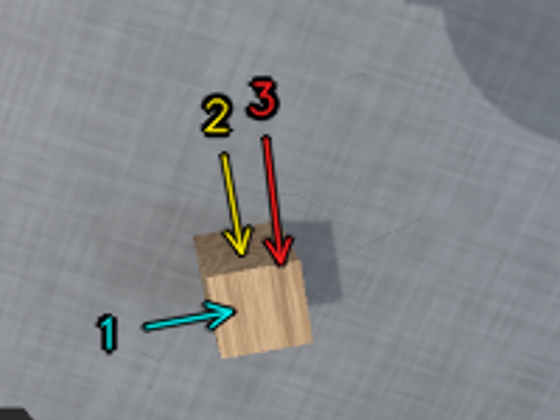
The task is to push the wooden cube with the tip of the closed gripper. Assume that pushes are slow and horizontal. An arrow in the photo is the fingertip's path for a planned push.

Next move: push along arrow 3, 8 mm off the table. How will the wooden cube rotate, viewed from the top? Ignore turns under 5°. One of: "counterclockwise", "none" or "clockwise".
clockwise
